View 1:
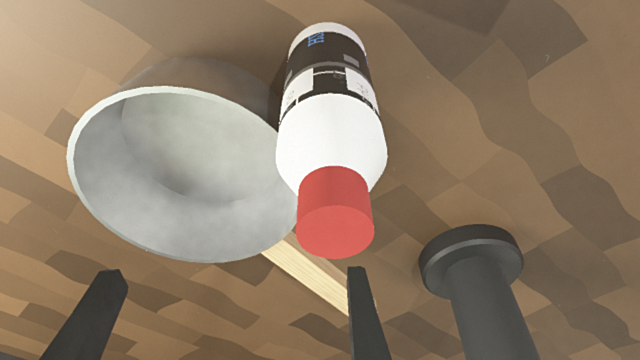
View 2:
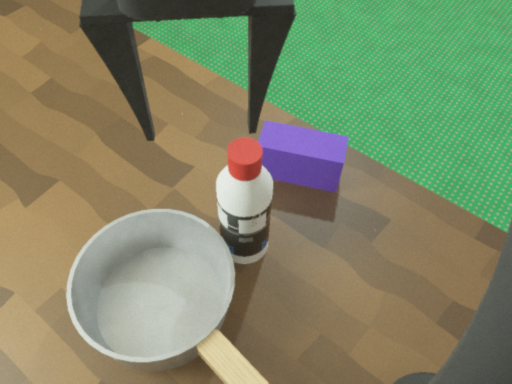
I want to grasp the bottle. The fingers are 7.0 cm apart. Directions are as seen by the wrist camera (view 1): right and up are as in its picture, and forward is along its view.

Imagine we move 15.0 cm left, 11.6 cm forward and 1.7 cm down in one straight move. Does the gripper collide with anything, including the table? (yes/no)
no

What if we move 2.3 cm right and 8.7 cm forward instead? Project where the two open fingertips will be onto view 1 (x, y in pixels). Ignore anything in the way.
[246, 238] and [378, 236]

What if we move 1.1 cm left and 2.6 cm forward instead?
[128, 261] and [313, 258]
